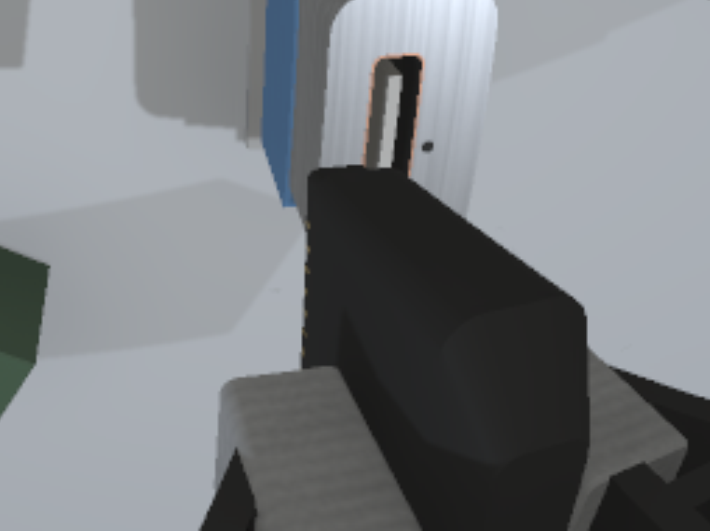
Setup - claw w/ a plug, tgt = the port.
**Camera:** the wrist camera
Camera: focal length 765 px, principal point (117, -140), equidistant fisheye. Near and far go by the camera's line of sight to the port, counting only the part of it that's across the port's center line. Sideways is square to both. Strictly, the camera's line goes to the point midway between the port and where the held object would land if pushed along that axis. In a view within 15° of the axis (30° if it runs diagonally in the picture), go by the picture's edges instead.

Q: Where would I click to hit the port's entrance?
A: (388, 150)
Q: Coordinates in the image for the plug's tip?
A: (333, 293)
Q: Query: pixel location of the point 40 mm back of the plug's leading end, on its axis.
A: (461, 493)
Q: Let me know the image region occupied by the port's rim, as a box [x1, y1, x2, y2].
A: [354, 54, 423, 236]
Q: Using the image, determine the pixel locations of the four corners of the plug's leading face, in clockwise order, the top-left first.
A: (307, 168), (368, 162), (354, 400), (297, 408)
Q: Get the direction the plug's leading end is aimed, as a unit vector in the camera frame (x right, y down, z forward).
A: [0.01, 0.13, 0.99]
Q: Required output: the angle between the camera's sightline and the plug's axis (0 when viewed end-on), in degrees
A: 29.5°
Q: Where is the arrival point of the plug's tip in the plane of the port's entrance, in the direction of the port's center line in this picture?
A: (282, 154)
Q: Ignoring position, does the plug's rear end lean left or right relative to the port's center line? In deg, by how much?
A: right, 7.3°
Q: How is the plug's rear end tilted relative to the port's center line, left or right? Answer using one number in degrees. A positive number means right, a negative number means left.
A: 7.3
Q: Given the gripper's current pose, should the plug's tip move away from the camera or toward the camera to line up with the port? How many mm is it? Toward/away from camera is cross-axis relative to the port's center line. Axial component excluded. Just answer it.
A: away, 9.0 mm
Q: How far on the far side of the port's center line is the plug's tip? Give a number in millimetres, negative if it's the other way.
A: -9.0
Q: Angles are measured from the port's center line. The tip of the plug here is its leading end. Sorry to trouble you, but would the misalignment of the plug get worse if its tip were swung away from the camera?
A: Yes
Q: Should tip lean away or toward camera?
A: toward
